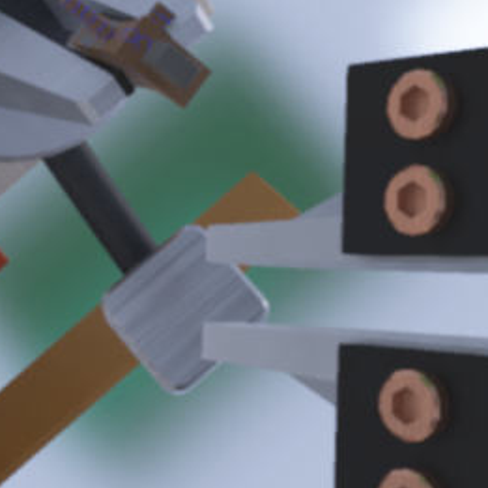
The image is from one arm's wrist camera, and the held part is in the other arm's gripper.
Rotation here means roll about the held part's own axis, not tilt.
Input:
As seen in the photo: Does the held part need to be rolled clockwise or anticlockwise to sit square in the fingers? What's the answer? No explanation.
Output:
Clockwise

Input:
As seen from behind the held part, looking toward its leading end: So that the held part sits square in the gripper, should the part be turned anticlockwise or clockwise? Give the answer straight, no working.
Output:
Anticlockwise

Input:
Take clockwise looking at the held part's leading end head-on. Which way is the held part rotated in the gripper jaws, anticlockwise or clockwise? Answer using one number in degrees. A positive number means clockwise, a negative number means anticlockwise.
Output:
-15
